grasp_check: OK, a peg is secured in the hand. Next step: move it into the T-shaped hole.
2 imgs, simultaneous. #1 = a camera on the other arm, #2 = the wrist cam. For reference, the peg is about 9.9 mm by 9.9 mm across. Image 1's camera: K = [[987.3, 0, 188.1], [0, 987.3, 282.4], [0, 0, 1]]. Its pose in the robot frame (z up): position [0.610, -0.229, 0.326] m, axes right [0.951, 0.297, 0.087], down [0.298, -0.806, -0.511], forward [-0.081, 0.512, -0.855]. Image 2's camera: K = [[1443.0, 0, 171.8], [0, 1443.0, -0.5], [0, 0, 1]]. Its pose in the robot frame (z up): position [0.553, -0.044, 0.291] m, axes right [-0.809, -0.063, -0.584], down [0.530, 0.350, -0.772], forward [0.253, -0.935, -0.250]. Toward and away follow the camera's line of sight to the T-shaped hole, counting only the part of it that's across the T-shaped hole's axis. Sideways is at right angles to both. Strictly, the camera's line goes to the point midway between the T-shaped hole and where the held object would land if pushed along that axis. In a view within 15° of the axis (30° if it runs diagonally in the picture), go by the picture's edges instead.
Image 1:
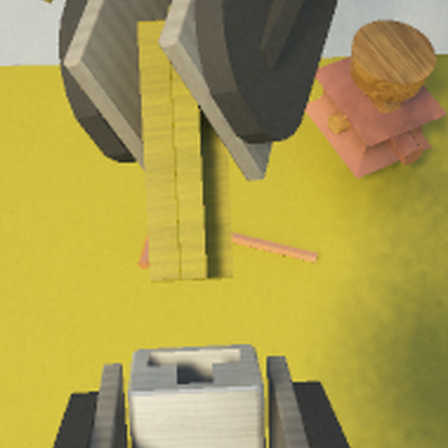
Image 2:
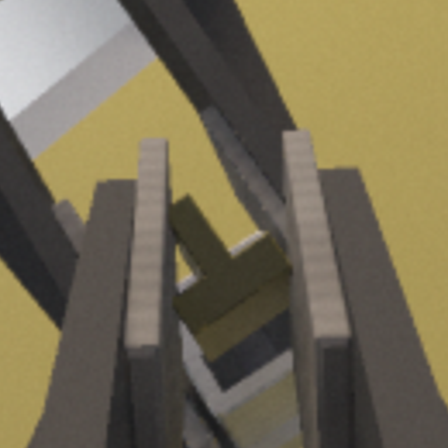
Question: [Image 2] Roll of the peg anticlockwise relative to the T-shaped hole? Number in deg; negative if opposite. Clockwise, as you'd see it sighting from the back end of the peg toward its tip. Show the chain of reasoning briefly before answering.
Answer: Across its tip, its midline runs from (182, 321) to (262, 264)
Matched to the T-shaped hole, that would run from (181, 319) to (263, 266)
So it's rolled about 2° anticlockwise
Answer: 2
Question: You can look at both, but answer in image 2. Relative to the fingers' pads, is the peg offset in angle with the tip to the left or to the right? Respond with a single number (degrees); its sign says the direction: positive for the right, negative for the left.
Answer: 1
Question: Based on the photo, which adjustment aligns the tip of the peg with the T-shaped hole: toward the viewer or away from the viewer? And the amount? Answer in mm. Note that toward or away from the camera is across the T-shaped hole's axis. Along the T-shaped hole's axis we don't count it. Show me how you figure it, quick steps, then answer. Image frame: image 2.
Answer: Image 2: tip at (222, 292), T-shaped hole at (240, 320)
Image 1: tip at (192, 280), T-shaped hole at (194, 366)
Let g be the gap along the axis, d the offset away from image 2's camera, and s the offset to the right in image 2
s ≈ -0.2 mm
In image 2 it looks 3.3 mm out along the axis: 0.34 g + 0.94 d = 3.3
In image 1 it looks 10.0 mm out along the axis: 0.94 g - 0.34 d + 0.03 s = 10.0
Solving: g = 10.5 mm, d = -0.3 mm
Answer: away, 0.3 mm
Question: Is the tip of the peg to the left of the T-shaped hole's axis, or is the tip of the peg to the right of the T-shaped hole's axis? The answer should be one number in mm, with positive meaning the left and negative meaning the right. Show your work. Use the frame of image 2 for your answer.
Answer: Tip at (222, 292), T-shaped hole at (240, 320)
Gap along the axis ≈ 10.5 mm
Pushed straight in, it lands at (239, 324)
Its miss has a component of 2.1 px to the left
Scale that way ≈ 9.32 px/mm
Offset = 2.1 / 9.32 = 0.2 mm
Answer: 0.2
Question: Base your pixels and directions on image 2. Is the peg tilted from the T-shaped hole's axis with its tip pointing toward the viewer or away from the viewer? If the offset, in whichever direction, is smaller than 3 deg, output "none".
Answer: away
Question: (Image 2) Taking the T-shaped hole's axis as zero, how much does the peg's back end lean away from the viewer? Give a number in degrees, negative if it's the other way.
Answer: -14
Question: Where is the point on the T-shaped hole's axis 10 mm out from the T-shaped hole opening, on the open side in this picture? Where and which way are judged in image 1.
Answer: (190, 285)
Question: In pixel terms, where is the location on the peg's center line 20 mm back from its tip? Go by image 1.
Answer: (184, 107)
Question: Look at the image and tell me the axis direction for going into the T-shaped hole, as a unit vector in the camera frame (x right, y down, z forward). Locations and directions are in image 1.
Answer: [0.05, 0.96, 0.26]
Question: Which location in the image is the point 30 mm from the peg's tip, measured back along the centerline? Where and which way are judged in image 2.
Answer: (208, 251)
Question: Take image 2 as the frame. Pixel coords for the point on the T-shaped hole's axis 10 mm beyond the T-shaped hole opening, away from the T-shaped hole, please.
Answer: (224, 290)
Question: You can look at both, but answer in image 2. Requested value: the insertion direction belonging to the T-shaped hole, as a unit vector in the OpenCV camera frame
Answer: [0.20, 0.49, 0.85]
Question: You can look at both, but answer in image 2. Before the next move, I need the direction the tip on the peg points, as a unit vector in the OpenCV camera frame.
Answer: [0.07, 0.30, 0.95]
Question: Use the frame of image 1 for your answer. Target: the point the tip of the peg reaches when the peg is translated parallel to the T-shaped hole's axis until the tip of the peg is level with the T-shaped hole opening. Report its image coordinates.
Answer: (196, 365)
